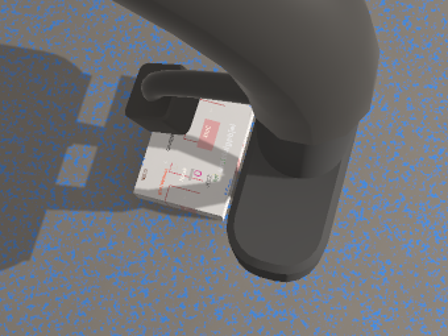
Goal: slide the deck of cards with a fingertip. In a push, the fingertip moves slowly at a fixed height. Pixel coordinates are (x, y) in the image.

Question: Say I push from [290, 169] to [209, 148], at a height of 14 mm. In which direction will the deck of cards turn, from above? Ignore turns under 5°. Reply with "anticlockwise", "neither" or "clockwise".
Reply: neither
